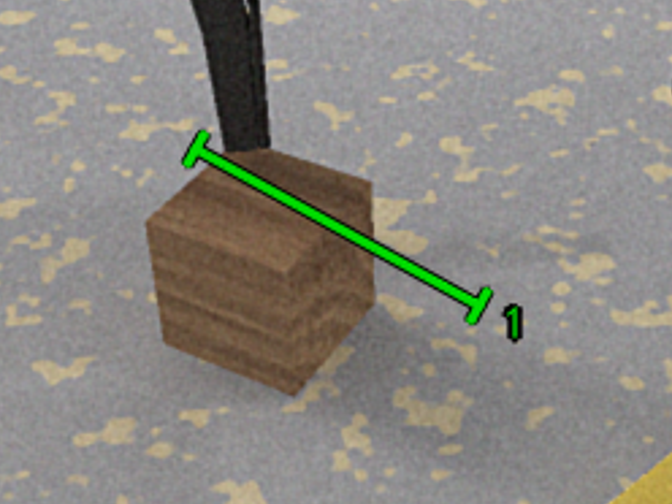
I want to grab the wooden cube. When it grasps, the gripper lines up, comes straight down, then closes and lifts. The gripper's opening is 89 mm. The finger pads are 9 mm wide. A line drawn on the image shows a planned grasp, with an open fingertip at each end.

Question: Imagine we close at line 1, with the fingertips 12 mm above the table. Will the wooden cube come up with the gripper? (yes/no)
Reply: no
